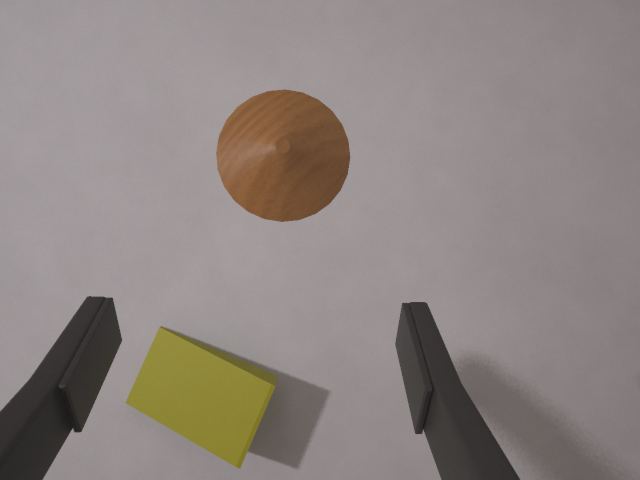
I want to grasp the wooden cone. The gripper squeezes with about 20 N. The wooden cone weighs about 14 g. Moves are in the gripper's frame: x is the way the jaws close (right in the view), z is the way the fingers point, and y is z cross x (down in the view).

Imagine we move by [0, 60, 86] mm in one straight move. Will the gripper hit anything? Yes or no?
Yes

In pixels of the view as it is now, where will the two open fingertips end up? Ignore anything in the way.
[193, 297] and [355, 300]

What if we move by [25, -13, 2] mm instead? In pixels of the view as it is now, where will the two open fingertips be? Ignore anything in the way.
[204, 280] and [490, 286]

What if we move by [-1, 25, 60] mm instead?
[171, 269] and [365, 273]
